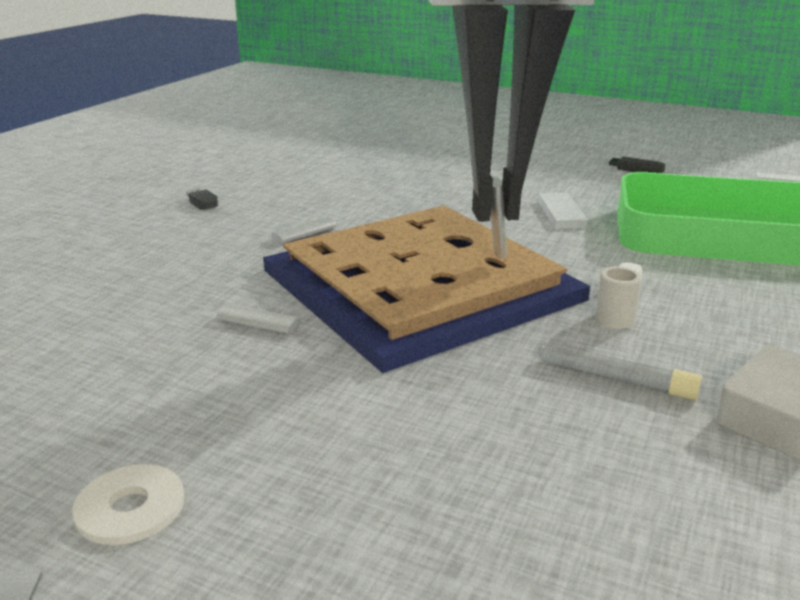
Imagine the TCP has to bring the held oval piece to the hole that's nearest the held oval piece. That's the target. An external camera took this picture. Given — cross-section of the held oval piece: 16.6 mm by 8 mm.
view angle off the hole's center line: 65°
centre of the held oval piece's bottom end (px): (500, 252)
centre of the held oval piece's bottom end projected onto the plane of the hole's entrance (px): (499, 265)
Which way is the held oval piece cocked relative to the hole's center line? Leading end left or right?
right
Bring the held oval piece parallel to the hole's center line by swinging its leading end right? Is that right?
no
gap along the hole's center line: 9.3 mm
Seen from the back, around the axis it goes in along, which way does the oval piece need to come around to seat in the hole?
Counterclockwise
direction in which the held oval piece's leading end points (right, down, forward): [0.13, 0.83, 0.54]
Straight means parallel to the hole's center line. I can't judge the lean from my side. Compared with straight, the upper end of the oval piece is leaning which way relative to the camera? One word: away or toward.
toward
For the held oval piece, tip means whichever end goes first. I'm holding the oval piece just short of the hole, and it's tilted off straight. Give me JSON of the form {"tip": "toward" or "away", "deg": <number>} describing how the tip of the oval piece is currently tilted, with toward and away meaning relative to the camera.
{"tip": "away", "deg": 6}
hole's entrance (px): (495, 262)
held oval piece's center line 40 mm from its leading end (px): (495, 195)
